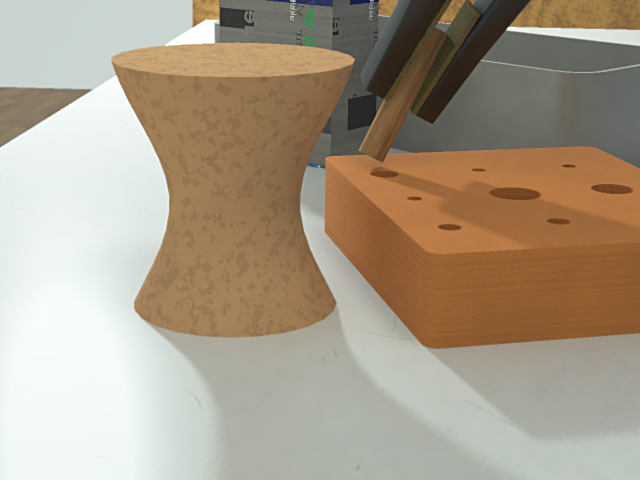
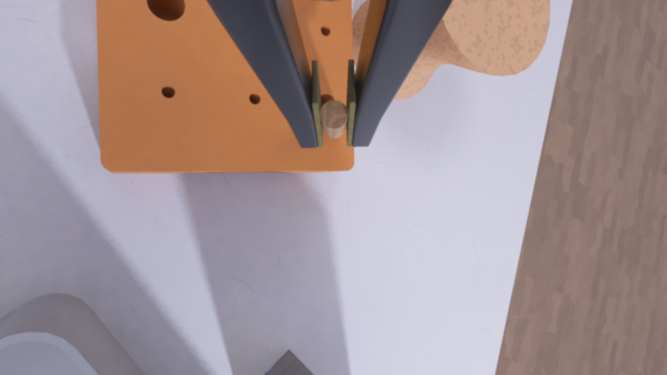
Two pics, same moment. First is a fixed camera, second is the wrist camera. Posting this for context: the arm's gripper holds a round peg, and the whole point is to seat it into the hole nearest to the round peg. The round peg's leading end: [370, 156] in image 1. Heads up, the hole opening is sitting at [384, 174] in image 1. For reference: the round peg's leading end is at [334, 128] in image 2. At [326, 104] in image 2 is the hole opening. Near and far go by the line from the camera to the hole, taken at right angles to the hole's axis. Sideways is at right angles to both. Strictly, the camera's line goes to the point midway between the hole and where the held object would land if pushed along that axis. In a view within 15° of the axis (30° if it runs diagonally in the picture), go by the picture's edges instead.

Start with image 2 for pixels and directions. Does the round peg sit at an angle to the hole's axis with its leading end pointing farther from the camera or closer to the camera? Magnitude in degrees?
Farther, 27°

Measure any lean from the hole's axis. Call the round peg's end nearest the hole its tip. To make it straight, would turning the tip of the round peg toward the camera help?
Yes
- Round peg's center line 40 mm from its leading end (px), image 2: [334, 117]
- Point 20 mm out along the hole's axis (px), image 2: [348, 95]
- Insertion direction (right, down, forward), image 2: [-0.46, -0.01, 0.89]
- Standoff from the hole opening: 4 mm
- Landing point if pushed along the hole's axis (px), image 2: [330, 129]
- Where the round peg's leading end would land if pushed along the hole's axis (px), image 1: [370, 167]

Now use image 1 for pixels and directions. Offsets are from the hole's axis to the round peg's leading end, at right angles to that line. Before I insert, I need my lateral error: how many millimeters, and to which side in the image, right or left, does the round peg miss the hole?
5 mm, left

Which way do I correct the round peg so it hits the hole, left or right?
right
